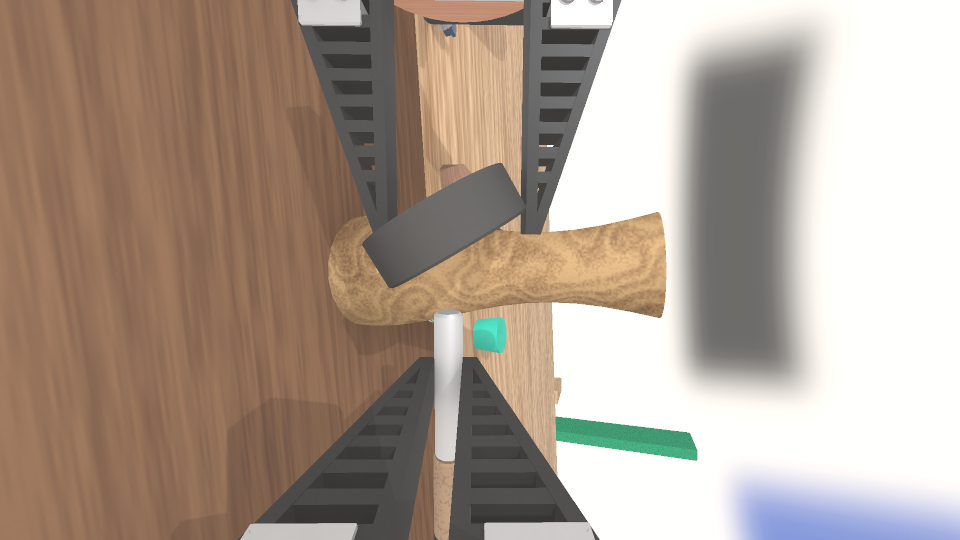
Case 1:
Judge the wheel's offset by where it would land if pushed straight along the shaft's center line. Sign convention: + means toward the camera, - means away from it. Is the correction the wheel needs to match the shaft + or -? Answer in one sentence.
The correction is +.

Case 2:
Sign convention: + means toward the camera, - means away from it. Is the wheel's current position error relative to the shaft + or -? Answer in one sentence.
The error is -.

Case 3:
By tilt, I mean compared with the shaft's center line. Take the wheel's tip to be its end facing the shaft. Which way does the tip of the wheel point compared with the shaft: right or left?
Right

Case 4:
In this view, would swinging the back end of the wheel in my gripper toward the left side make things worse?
Yes

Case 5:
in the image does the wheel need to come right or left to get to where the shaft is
left

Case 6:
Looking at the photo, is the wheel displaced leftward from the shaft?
No

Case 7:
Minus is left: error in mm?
3.4 mm
